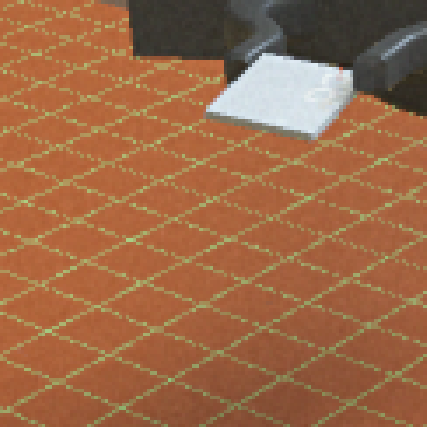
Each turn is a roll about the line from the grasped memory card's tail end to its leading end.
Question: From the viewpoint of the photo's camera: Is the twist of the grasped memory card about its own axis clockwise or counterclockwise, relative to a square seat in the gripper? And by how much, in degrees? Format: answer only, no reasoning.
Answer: Clockwise, 10.4 deg
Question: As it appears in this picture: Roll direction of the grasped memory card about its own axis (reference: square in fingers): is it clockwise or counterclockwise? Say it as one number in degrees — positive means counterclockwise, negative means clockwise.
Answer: -10.4
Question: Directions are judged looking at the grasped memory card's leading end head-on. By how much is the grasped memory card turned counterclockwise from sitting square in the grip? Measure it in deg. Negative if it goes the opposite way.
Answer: -10.4
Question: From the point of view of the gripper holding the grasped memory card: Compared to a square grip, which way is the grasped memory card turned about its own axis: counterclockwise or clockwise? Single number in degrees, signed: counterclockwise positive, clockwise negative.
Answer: 10.4
